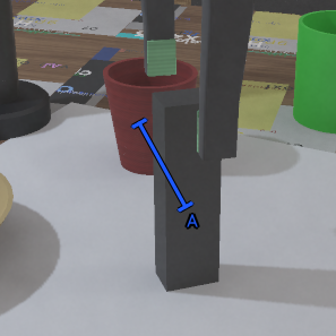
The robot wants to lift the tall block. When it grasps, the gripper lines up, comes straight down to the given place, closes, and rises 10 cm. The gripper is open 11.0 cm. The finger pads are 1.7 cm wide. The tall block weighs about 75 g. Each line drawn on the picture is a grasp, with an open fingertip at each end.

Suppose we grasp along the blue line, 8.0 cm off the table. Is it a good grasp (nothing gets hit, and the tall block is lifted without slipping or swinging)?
Yes.
